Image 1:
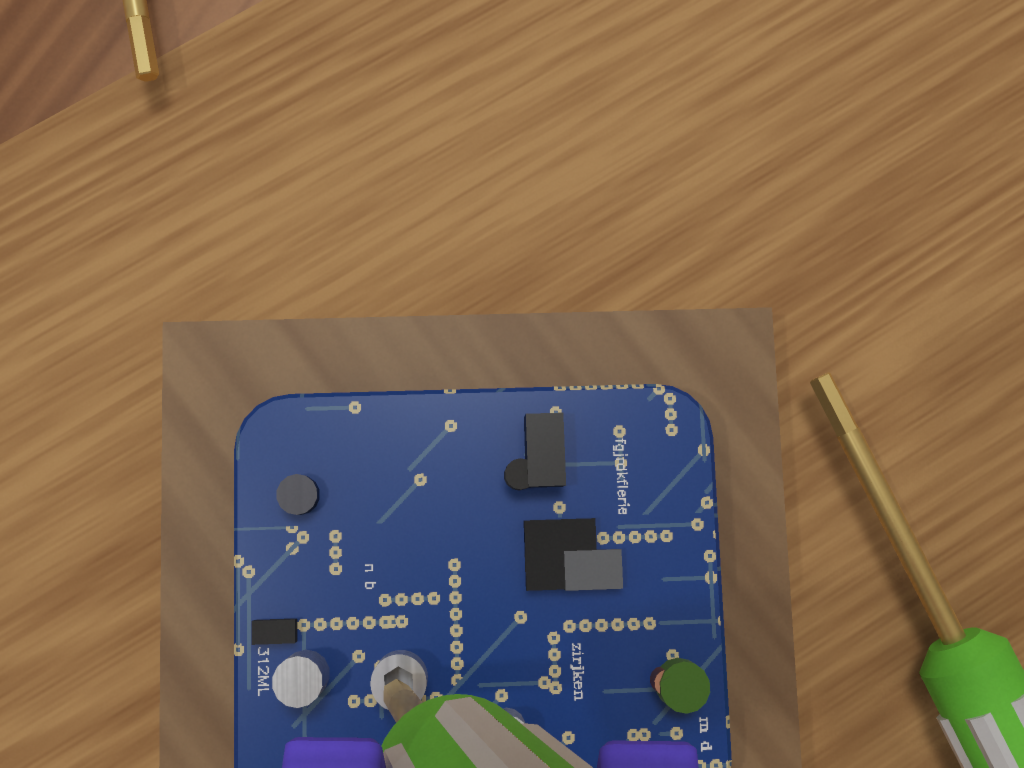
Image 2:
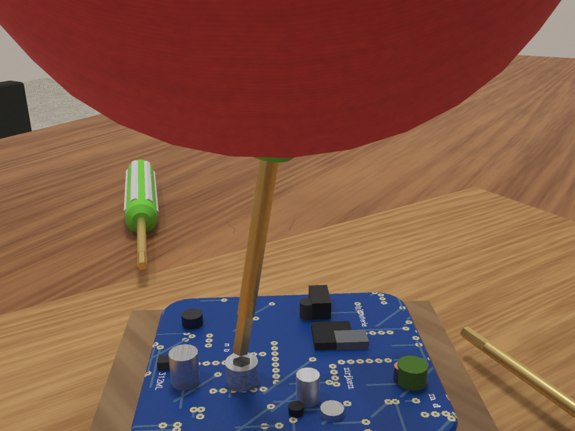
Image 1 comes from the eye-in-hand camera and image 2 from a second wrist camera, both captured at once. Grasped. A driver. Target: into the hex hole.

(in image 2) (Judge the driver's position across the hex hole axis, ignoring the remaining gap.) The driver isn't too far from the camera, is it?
No, it isn't.

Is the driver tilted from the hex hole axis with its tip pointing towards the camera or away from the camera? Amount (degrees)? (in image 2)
1° away

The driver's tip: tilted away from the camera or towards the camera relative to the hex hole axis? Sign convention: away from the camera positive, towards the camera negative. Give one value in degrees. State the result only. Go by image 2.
1

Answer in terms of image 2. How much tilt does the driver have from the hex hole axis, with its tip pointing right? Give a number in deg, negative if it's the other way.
-9

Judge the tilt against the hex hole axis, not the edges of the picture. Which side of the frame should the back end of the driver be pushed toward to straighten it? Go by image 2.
Left

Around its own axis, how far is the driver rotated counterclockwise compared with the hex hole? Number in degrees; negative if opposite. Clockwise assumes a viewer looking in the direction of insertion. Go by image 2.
-2
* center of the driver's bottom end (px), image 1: (396, 693)
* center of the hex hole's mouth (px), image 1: (398, 683)
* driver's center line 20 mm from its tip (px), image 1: (414, 719)
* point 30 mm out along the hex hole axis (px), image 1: (382, 722)
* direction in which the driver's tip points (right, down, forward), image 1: [-0.20, 0.12, 0.97]
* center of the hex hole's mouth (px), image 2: (241, 361)
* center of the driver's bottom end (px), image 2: (240, 352)
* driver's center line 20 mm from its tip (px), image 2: (252, 273)
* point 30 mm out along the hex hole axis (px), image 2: (236, 242)
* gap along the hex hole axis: 3 mm
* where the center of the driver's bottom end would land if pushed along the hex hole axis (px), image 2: (240, 363)
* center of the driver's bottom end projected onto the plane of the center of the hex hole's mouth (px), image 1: (397, 689)
